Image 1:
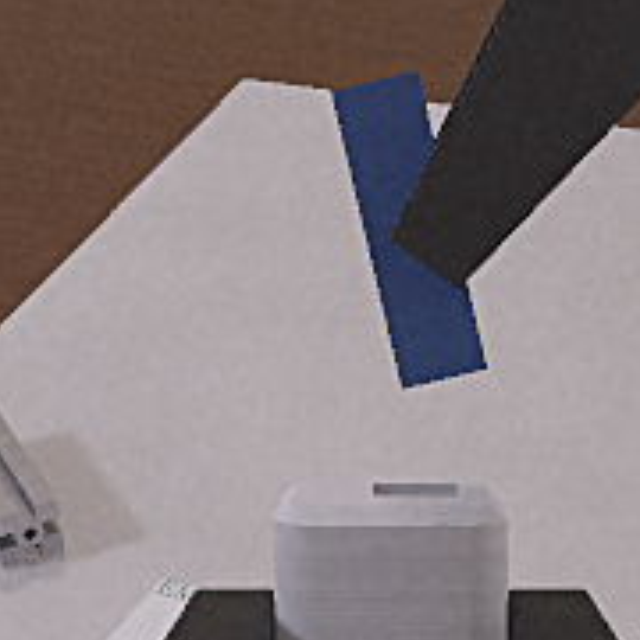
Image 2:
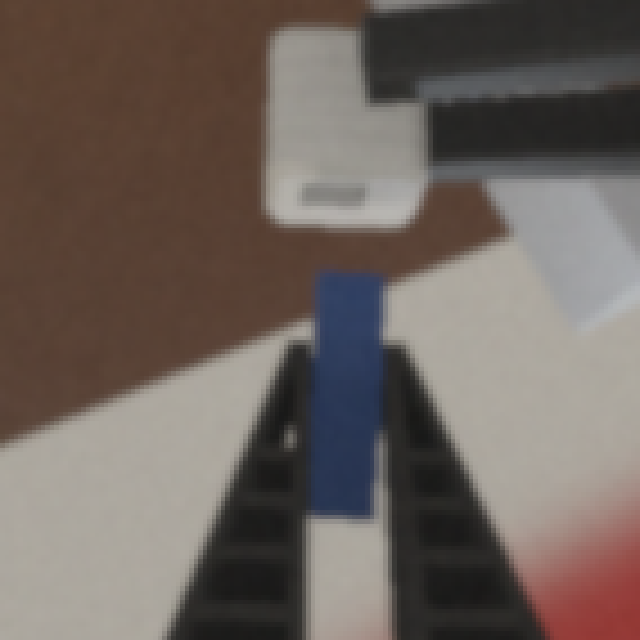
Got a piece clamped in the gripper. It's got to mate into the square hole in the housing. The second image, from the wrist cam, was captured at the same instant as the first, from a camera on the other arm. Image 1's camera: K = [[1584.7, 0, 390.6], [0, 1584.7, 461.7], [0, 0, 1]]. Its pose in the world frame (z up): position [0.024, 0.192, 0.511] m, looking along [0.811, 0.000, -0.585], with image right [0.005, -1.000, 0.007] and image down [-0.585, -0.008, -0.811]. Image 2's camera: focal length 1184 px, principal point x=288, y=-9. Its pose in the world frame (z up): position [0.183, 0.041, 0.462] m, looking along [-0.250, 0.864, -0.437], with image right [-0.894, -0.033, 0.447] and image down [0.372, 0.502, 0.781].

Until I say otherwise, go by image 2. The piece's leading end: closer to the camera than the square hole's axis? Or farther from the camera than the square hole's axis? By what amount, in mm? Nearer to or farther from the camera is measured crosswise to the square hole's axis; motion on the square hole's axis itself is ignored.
closer, 2 mm
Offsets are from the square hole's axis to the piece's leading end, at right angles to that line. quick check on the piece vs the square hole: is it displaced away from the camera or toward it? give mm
toward the camera, 2 mm
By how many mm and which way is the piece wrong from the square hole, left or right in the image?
2 mm right
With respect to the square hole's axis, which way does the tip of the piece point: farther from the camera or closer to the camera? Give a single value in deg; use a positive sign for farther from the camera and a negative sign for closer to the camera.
-13.3
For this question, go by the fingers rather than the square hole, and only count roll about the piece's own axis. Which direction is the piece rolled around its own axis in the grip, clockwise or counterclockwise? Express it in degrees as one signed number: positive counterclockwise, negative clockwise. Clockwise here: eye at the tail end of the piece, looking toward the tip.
-1.5
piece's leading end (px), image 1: x=443, y=377
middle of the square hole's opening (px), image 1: x=416, y=489
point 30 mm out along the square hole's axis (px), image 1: x=417, y=179
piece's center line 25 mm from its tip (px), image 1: x=382, y=119
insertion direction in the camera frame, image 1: [0.00, 0.99, 0.13]
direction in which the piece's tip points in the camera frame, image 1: [0.23, 0.97, 0.10]
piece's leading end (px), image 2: x=350, y=274
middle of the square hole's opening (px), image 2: x=332, y=196
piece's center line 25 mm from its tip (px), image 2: x=339, y=487
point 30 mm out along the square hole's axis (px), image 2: x=329, y=434
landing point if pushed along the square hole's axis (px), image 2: x=350, y=190
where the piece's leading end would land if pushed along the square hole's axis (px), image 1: x=442, y=493
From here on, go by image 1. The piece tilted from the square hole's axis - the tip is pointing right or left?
right
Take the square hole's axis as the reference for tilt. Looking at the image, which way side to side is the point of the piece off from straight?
Right
